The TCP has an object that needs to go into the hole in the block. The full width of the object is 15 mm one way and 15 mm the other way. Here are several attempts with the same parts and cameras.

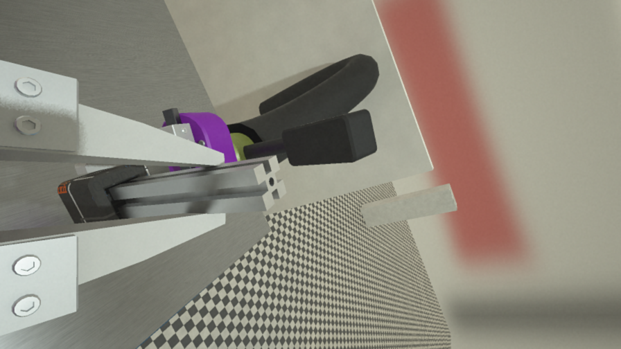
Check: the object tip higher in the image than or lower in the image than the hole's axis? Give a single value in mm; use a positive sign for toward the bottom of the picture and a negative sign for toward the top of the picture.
0

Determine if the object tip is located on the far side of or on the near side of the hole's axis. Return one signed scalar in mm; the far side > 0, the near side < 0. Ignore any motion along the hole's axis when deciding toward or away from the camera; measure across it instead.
0

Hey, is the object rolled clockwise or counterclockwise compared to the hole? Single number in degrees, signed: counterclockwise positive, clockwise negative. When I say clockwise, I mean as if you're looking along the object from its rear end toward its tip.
0.0

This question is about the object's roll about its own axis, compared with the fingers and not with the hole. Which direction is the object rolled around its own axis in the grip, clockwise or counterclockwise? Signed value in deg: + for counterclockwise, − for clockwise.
+22.0

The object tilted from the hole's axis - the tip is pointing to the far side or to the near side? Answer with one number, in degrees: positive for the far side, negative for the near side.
-0.4
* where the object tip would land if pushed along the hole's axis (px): (129, 197)
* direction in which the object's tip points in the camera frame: [-0.90, 0.10, 0.43]

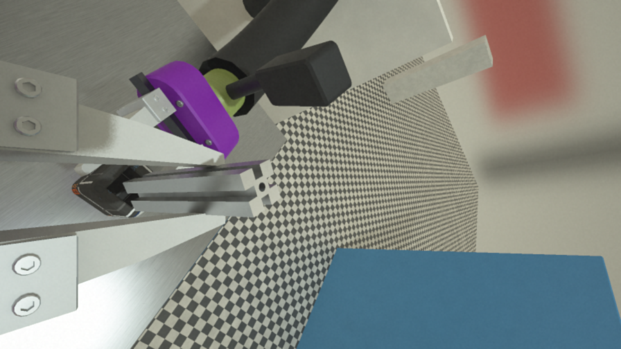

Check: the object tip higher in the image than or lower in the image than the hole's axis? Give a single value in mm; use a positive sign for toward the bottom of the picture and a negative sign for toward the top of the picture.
+2

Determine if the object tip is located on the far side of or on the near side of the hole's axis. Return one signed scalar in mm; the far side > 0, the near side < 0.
-2

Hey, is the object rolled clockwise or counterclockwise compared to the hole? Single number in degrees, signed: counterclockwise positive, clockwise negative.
-26.0

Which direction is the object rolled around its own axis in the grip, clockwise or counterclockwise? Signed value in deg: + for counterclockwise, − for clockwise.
+21.5

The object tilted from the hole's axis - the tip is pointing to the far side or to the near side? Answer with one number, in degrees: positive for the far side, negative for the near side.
0.0
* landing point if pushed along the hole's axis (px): (126, 191)
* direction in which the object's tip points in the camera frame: [-0.83, 0.05, 0.55]

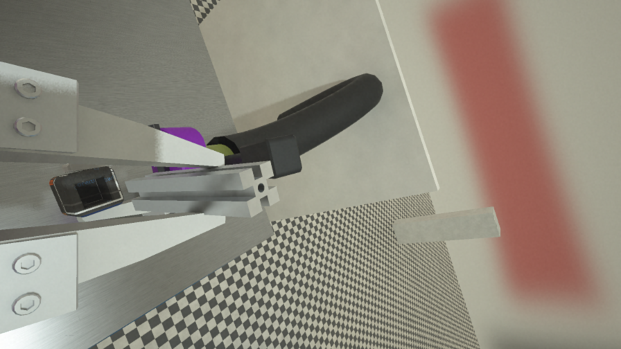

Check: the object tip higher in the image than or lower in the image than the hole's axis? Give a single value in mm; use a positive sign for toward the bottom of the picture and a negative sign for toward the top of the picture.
0

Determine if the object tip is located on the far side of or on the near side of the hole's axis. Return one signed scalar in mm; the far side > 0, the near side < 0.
0

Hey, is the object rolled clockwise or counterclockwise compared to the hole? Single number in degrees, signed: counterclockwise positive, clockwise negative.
0.0

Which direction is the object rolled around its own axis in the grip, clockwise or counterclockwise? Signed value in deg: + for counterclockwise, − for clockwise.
+17.8

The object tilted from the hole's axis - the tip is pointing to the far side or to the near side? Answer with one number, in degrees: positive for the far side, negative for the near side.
0.0
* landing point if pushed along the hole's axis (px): (94, 192)
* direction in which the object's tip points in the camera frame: [-0.83, 0.05, 0.56]

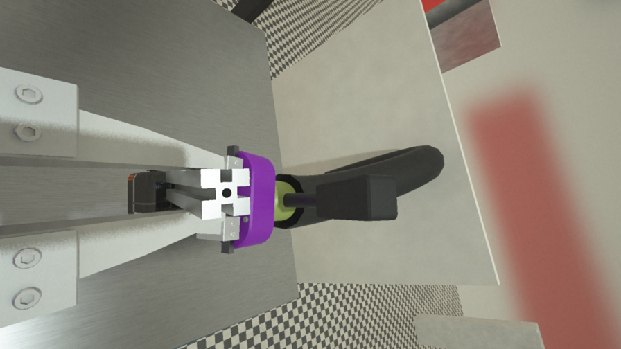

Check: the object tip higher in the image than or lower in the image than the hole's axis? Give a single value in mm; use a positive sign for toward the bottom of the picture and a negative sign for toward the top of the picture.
-6

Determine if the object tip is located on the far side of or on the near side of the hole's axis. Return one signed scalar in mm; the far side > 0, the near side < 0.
0

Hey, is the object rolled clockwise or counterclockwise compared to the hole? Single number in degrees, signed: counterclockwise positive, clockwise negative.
+2.0

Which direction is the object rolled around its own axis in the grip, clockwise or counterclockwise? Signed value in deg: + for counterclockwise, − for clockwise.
+1.4

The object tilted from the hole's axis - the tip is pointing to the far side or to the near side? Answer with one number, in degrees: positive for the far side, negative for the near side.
+16.8
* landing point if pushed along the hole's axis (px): (170, 185)
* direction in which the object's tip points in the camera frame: [-0.57, 0.00, 0.82]

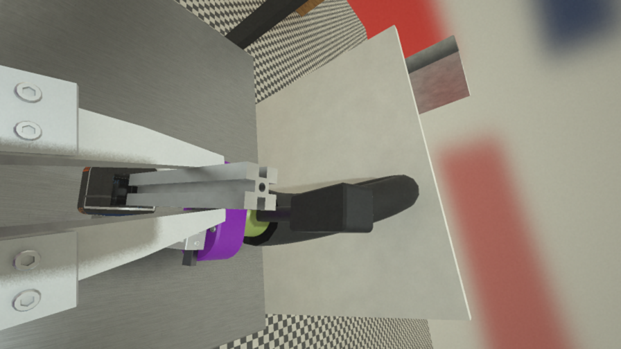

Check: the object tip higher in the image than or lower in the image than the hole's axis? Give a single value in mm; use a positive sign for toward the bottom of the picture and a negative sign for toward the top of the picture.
0

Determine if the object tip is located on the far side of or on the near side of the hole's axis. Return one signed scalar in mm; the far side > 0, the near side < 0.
0

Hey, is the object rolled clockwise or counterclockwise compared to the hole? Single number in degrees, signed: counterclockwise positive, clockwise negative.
0.0

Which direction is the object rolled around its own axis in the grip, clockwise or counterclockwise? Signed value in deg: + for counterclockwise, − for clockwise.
-7.3

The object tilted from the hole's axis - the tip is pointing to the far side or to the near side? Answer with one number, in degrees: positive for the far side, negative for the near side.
0.0
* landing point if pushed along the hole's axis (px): (130, 191)
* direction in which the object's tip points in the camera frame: [-0.83, 0.05, 0.55]

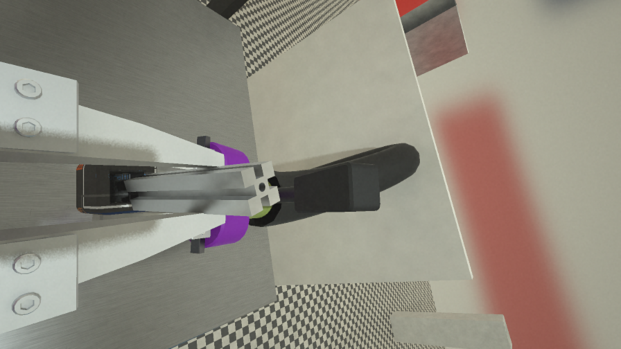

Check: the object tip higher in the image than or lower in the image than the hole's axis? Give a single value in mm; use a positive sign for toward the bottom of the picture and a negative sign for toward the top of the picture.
+2

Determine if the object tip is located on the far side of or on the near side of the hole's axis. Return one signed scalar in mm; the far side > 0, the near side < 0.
+3

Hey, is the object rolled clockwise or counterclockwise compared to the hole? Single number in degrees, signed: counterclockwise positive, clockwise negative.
+16.0

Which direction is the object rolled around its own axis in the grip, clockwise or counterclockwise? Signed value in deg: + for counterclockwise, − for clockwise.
+16.0

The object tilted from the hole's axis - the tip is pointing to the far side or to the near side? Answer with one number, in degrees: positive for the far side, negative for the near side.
0.0
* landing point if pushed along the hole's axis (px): (134, 191)
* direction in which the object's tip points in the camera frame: [-0.83, 0.05, 0.55]

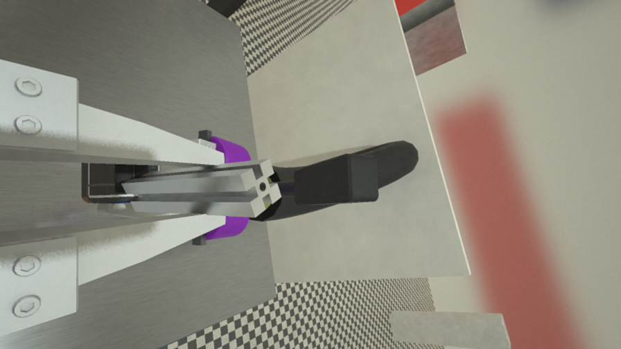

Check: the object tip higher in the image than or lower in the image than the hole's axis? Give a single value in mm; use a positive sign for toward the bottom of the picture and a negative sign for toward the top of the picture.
+8

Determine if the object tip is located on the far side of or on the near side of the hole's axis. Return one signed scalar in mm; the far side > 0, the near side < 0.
-1

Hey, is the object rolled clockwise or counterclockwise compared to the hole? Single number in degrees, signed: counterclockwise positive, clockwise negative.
+23.5

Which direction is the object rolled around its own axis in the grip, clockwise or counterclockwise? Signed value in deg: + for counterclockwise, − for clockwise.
+23.5

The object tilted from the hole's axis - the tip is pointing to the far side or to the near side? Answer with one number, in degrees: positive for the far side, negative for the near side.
-0.3
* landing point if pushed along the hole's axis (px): (132, 191)
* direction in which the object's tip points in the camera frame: [-0.84, 0.05, 0.54]

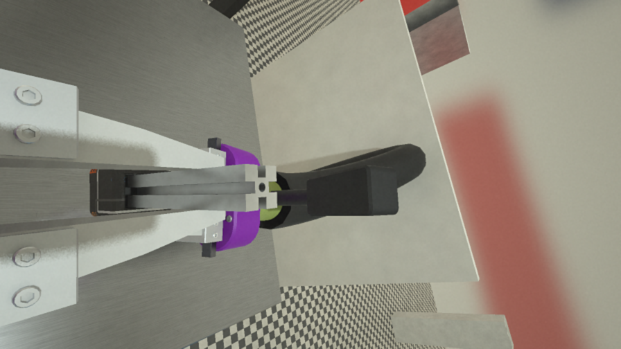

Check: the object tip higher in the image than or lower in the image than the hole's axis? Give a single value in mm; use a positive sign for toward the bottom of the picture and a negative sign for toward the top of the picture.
0

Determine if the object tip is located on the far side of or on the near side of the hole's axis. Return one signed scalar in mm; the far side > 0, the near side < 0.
0

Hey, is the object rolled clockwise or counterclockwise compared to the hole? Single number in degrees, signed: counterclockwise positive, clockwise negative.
0.0

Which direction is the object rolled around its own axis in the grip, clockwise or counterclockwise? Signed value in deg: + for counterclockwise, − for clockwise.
0.0

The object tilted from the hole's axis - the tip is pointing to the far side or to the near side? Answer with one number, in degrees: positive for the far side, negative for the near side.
0.0
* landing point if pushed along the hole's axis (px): (143, 191)
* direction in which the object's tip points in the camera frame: [-0.83, 0.05, 0.55]
